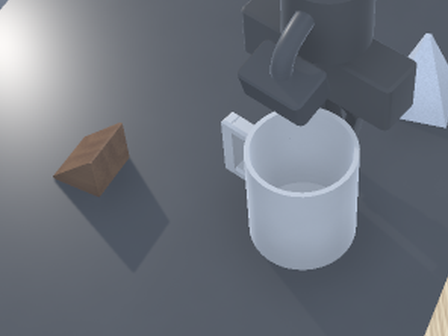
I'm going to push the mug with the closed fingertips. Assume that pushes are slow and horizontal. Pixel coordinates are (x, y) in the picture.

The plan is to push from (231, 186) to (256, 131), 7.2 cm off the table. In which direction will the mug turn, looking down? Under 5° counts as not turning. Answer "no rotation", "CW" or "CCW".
CW
